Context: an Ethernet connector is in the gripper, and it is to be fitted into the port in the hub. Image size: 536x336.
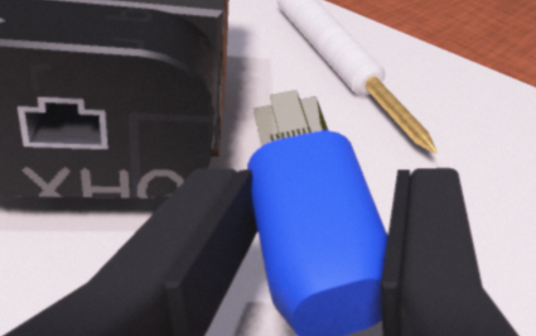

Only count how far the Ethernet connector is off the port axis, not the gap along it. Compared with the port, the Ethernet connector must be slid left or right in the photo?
Left
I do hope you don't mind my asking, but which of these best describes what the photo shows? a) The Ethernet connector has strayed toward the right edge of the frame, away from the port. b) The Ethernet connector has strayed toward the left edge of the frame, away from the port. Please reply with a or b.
a
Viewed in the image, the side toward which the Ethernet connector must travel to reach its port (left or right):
Left
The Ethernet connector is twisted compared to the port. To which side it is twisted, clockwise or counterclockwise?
Counterclockwise
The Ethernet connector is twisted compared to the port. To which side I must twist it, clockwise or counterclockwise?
Clockwise
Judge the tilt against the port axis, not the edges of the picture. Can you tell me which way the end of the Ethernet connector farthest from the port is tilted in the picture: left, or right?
Right
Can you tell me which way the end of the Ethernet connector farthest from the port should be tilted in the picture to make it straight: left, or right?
Left
